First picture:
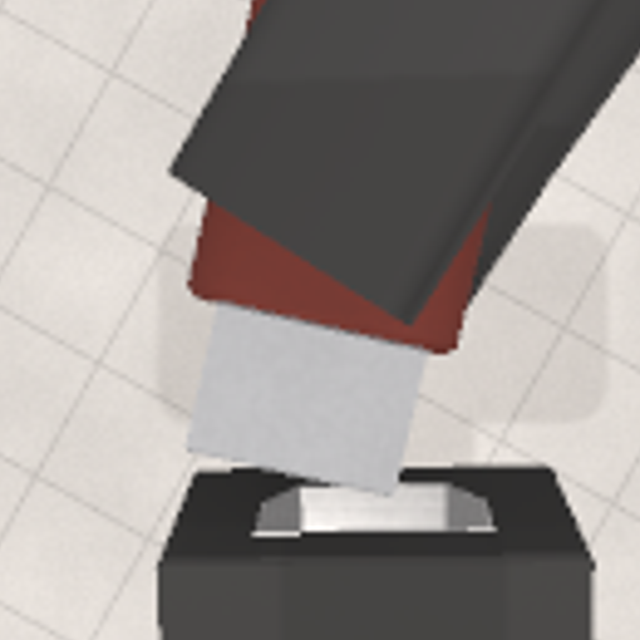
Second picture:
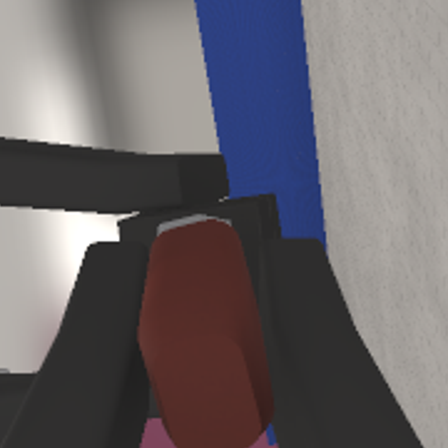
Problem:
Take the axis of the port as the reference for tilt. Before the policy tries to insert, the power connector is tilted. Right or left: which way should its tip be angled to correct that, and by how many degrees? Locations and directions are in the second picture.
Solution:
Right, 13 degrees

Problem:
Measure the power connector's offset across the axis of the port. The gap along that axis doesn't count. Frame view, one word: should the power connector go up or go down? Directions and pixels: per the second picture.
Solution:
down

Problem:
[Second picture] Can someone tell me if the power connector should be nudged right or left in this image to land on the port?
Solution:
It should be nudged left.

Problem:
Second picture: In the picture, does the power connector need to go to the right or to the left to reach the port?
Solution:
It needs to go to the left.

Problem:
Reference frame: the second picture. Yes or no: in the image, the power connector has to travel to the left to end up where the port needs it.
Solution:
Yes

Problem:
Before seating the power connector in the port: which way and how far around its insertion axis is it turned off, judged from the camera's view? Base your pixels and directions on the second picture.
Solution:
counterclockwise 4°

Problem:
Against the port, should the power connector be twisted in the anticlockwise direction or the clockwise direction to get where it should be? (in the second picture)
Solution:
clockwise

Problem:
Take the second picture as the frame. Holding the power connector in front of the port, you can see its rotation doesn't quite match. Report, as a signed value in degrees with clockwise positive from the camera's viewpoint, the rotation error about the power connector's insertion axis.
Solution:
-4 degrees

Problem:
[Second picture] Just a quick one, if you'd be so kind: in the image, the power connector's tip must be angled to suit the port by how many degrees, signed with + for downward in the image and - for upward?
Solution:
+12°
